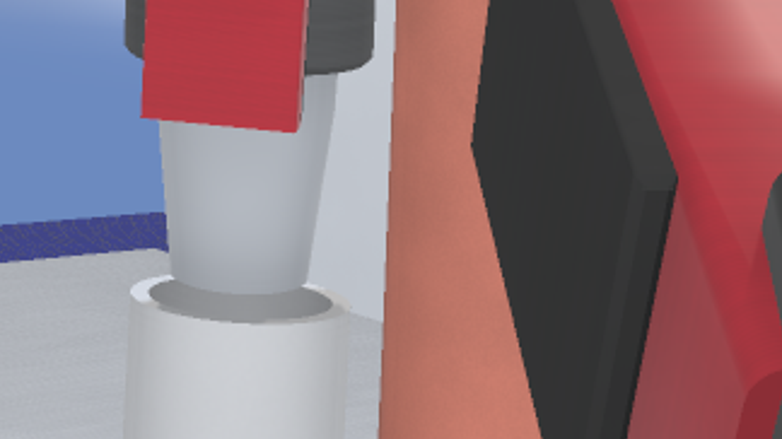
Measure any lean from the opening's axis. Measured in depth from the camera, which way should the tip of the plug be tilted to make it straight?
Toward the camera
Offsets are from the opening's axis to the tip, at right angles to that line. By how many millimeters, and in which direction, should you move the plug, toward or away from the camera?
5 mm toward the camera
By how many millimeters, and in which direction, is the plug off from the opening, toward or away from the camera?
5 mm away from the camera
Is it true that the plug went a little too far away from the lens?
Yes
